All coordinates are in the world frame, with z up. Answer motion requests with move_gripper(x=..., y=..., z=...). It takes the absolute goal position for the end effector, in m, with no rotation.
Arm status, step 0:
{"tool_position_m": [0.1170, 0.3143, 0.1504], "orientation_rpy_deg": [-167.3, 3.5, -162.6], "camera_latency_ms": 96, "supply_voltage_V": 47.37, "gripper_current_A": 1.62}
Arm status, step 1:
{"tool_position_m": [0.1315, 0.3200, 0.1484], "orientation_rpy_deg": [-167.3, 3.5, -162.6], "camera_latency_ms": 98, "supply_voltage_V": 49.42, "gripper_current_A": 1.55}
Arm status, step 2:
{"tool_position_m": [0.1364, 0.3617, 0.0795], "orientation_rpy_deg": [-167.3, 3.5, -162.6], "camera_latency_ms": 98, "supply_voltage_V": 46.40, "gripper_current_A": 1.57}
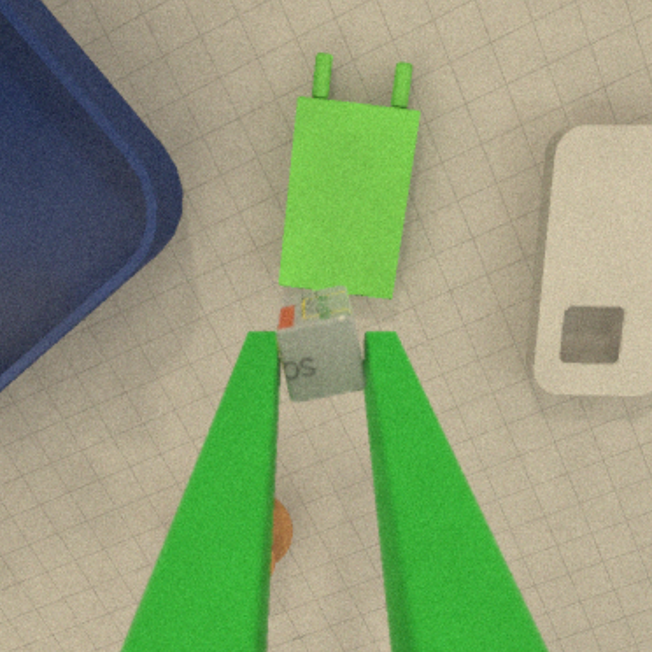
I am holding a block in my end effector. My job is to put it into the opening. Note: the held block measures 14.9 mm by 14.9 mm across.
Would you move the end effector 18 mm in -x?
move_gripper(x=0.1184, y=0.3617, z=0.0795)
